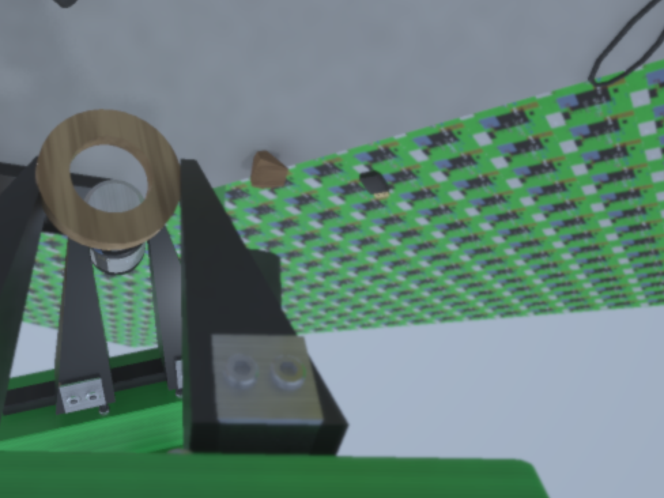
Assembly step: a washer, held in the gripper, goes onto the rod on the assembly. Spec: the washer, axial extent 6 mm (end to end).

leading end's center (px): (108, 181)
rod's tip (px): (114, 208)
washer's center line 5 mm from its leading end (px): (111, 174)
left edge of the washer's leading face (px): (35, 173)
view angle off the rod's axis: 15 degrees
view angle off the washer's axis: 26 degrees
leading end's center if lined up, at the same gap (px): (112, 171)
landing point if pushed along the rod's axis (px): (111, 216)

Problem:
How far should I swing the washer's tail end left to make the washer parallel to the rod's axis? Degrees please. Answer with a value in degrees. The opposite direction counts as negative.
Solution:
+12

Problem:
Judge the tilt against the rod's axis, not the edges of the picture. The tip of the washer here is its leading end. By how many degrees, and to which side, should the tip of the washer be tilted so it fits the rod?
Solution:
12° to the right

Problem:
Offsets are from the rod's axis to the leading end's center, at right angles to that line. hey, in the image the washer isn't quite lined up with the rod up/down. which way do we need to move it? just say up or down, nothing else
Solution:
up

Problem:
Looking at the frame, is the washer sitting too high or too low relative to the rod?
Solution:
Too low

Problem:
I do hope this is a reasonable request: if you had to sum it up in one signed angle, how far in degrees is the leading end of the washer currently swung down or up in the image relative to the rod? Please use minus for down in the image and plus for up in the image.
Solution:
-6°
